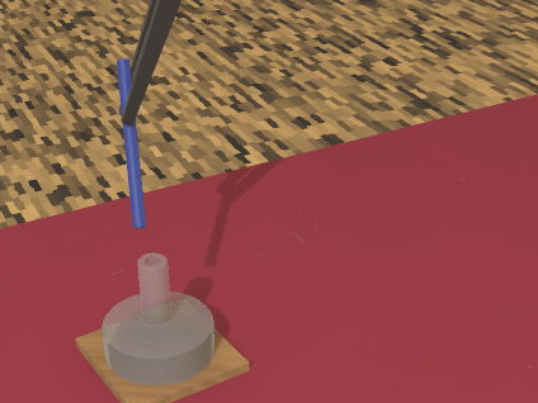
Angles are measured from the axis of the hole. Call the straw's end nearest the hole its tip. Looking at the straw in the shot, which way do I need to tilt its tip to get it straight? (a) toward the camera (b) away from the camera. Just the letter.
b
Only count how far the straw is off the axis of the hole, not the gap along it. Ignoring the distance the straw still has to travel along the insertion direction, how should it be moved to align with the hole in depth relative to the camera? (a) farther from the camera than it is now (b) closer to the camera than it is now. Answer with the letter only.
a
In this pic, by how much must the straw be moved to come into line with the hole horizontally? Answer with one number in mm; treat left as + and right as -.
-4 mm
